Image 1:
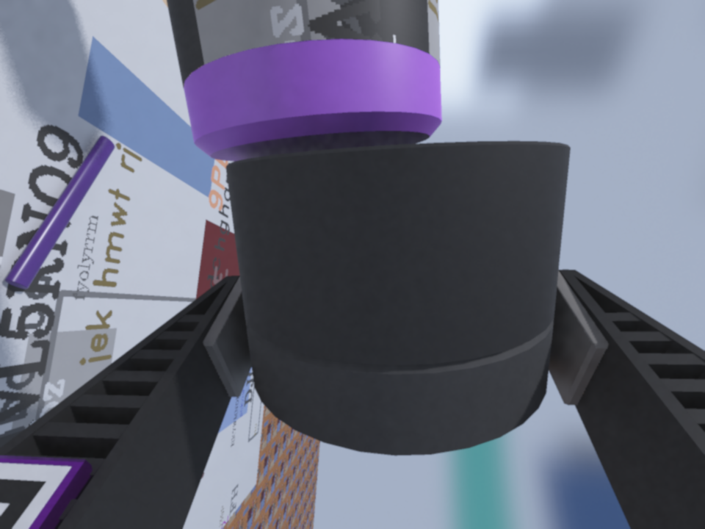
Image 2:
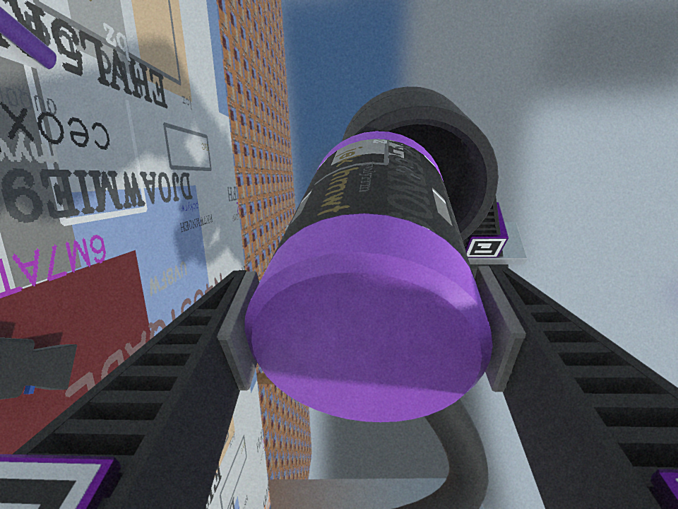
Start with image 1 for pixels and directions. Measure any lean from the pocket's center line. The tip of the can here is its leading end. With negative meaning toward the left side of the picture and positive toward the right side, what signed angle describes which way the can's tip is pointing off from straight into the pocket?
+3°
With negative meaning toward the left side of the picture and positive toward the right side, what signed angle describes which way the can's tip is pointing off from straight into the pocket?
+3°
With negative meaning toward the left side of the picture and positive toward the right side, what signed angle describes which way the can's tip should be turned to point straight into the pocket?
-3°
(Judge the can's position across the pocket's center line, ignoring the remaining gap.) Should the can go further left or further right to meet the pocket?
right
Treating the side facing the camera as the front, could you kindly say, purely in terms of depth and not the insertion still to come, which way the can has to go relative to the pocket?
Toward the front
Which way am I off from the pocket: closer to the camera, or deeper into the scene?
Deeper into the scene.
